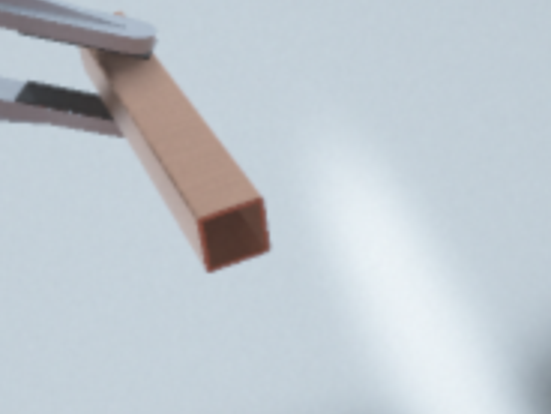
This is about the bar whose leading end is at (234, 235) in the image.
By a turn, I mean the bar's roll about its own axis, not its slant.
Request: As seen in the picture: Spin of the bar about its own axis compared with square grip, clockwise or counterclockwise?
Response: counterclockwise
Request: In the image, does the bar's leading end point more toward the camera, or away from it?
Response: toward
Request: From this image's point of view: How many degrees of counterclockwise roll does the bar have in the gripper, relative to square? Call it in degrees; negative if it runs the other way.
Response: 19
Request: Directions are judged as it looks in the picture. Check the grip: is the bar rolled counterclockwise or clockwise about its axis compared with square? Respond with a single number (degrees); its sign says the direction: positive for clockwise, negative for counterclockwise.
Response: -19
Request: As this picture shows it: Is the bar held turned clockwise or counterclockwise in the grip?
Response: counterclockwise
